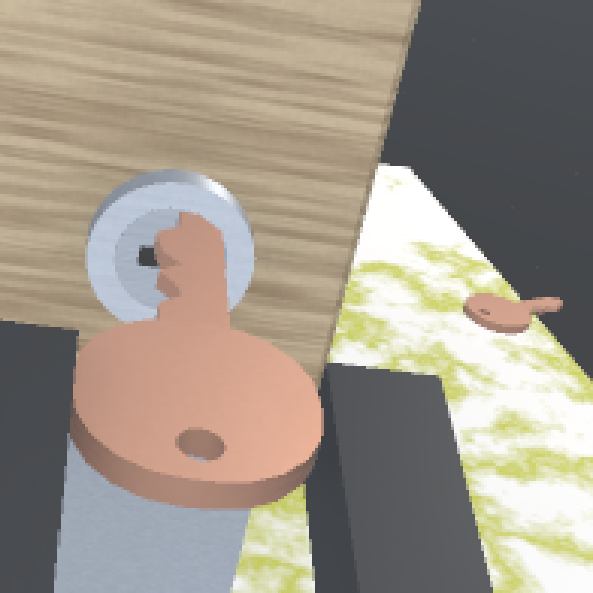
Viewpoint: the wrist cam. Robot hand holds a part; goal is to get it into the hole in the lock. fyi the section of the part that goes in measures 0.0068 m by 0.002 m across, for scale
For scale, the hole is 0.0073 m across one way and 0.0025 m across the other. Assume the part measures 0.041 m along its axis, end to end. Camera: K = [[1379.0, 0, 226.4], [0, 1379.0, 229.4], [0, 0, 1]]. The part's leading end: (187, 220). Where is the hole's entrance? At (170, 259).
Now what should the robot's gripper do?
Swing the part's rear end 7° towards the camera, pivoting on its leading end. Shift the part 2.1 mm left and 8.7 mm away from the camera. Then guide it straight in.
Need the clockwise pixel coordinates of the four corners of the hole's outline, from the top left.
(140, 245), (204, 254), (200, 274), (136, 265)
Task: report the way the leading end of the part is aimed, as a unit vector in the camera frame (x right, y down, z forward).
[-0.05, -0.52, 0.85]
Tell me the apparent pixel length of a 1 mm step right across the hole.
8.9
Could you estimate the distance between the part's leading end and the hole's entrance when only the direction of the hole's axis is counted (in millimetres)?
8.9 mm
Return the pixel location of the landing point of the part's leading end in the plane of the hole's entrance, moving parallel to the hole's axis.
(184, 187)
